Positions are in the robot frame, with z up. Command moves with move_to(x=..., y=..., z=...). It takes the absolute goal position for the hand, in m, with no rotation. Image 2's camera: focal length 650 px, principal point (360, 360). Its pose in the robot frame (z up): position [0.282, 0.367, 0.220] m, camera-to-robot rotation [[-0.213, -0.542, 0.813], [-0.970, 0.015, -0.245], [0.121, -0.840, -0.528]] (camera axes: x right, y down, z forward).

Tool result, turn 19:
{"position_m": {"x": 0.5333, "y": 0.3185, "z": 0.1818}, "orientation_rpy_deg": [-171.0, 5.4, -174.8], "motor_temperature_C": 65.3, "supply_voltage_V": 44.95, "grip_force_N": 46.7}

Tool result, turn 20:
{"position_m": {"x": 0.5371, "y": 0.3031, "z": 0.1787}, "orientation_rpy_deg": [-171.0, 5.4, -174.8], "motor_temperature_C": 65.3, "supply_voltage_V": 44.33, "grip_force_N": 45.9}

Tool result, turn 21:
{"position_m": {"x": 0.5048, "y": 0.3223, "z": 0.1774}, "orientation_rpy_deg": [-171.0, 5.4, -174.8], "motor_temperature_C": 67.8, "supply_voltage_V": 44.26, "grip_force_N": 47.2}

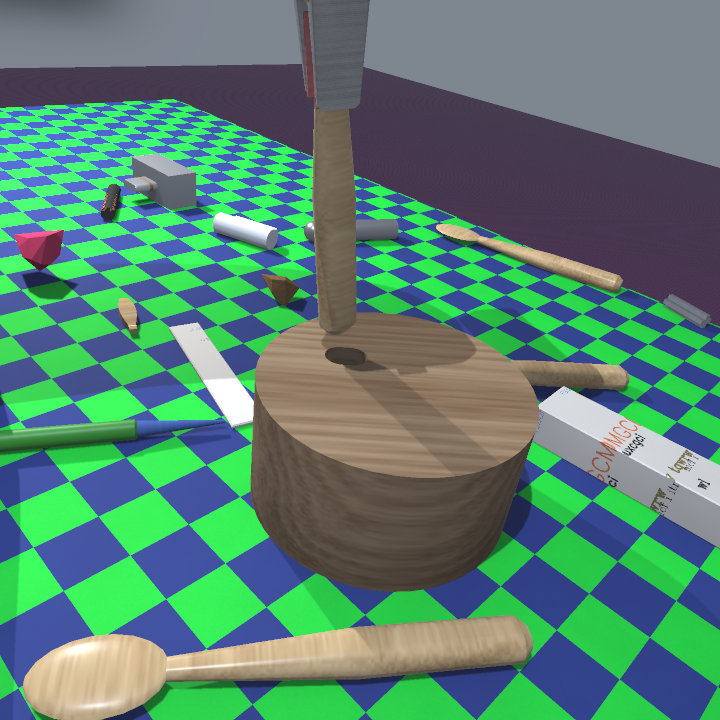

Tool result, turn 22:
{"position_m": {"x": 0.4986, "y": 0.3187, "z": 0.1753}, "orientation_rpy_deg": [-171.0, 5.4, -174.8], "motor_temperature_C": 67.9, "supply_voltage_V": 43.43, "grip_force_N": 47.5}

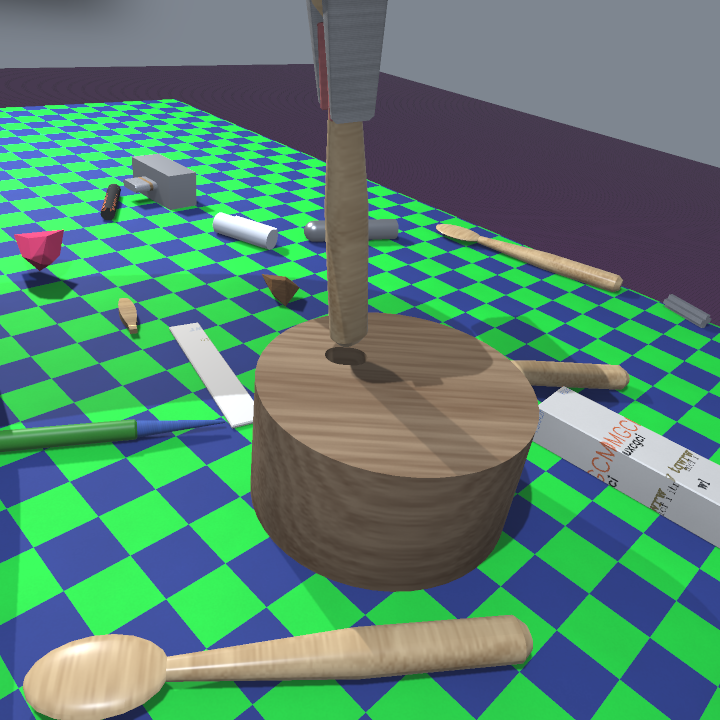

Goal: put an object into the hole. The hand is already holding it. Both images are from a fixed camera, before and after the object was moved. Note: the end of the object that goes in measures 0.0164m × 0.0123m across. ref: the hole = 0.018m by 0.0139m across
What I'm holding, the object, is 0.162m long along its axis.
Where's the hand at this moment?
{"x": 0.4986, "y": 0.3187, "z": 0.1753}

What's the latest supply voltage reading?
43.43 V

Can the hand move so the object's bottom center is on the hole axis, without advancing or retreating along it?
move_to(x=0.4964, y=0.3195, z=0.1753)

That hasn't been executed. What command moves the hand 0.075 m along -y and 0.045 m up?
move_to(x=0.4986, y=0.2437, z=0.2203)

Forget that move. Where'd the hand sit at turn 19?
{"x": 0.5333, "y": 0.3185, "z": 0.1818}
